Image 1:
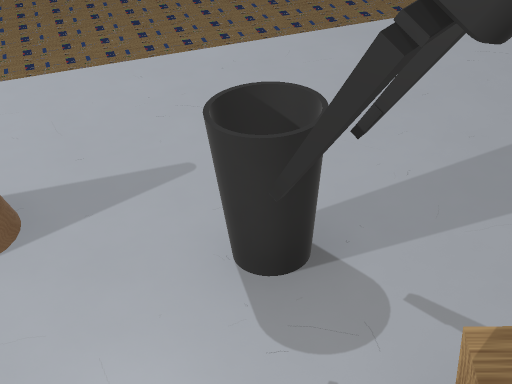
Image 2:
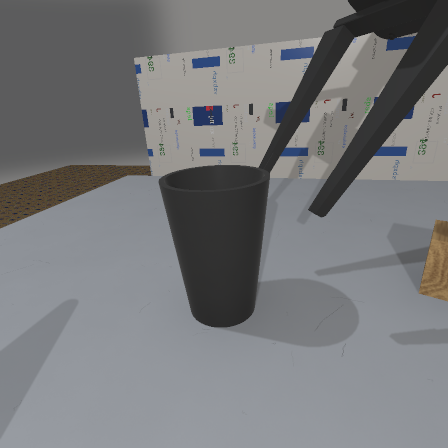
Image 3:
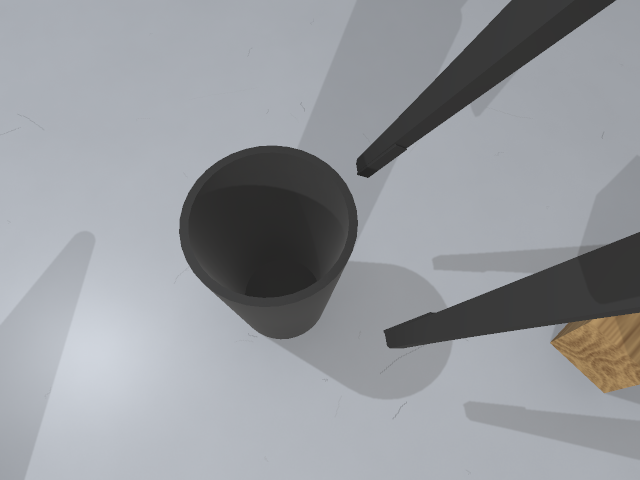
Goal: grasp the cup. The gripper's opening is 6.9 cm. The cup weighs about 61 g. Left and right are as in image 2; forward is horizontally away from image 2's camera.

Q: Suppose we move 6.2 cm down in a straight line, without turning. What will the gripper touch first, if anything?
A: Nothing
